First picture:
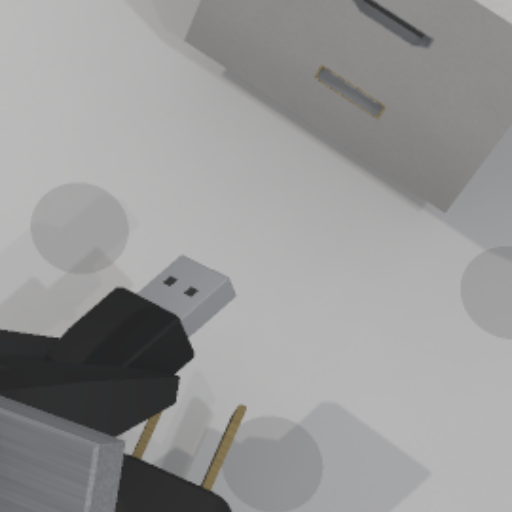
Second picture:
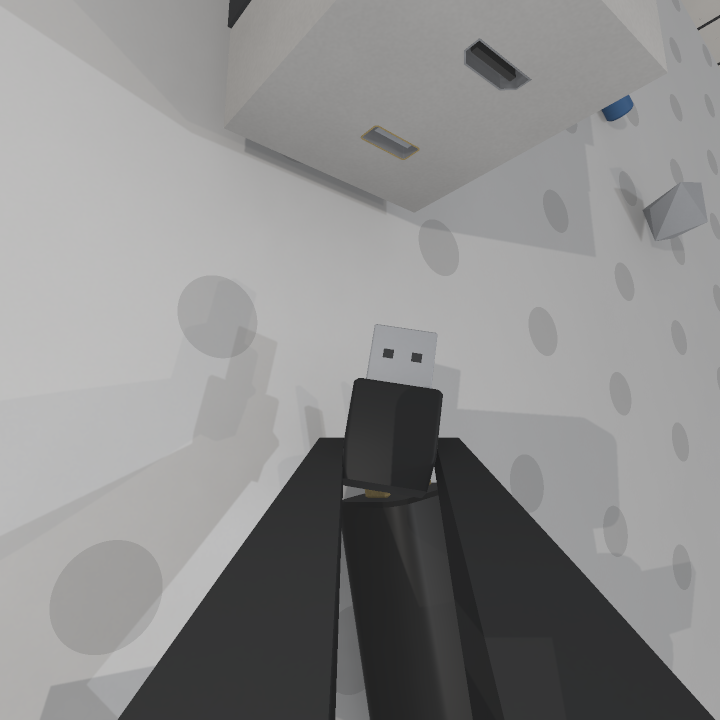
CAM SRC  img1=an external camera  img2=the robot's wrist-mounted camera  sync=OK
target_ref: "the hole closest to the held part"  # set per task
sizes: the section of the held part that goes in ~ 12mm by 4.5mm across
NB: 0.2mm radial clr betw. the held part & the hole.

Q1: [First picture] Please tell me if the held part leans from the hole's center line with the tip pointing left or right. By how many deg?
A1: 11 degrees right

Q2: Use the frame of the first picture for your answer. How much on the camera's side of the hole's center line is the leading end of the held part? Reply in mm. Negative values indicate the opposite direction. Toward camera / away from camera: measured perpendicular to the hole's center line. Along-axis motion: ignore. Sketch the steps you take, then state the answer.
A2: The first picture: tip at [209, 274], hole at [349, 92]
The second picture: tip at [405, 332], hole at [390, 143]
Let g be the gap along the axis, d the offset away from the first picture's camera, and s the offset to the right in the first picture
s ≈ -0.5 mm
In the first picture it looks 37.2 mm out along the axis: 0.89 g + 0.46 d = 37.2
In the second picture it looks 2.3 mm across the axis (right is positive): -0.72 d + 0.69 s = 2.3
Solving: g = 43.7 mm, d = -3.7 mm
Final answer: 3.7

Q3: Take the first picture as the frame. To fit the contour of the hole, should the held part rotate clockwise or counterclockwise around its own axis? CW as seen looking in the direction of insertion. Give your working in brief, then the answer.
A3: Across its tip, its midline runs from [205, 265] to [213, 284]
Matched to the hole, that would run from [211, 270] to [206, 279]
So it's rolled about 39° counterclockwise
Final answer: Clockwise

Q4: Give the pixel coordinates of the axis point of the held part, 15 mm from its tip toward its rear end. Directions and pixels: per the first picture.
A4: [144, 331]

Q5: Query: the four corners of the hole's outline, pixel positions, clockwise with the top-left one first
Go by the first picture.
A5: [322, 66], [383, 106], [376, 117], [316, 78]

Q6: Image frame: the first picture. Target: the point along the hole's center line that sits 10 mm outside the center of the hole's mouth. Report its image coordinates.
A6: [317, 134]

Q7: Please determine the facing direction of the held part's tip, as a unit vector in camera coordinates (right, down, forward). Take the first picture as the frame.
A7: [0.75, -0.63, 0.17]

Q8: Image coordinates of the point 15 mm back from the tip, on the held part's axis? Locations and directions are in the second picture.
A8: [395, 406]

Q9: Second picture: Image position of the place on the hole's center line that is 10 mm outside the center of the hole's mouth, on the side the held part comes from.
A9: [391, 184]

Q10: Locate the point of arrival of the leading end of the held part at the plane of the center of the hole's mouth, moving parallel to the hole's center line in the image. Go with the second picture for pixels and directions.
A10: [401, 134]

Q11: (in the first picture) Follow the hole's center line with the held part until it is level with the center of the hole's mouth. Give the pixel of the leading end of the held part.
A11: [353, 82]

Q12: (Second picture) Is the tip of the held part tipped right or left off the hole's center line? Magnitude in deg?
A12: 8 degrees right

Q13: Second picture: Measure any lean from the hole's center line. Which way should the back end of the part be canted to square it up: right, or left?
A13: It should be canted right.
